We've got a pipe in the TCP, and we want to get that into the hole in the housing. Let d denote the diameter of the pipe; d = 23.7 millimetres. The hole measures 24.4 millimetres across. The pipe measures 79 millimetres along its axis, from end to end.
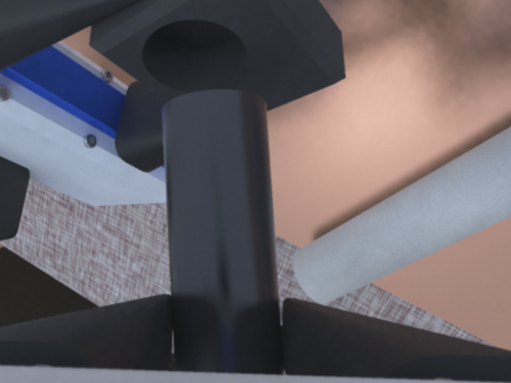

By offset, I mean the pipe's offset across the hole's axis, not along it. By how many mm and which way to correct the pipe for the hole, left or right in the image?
4.6 mm left
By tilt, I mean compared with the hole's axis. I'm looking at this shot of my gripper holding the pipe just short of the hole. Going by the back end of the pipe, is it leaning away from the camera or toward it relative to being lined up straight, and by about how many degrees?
Away from the camera, 16°
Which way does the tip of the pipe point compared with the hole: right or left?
Left
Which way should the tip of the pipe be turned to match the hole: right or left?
Right
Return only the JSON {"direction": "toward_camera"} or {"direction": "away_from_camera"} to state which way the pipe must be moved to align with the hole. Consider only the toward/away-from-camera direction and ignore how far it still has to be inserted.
{"direction": "toward_camera"}
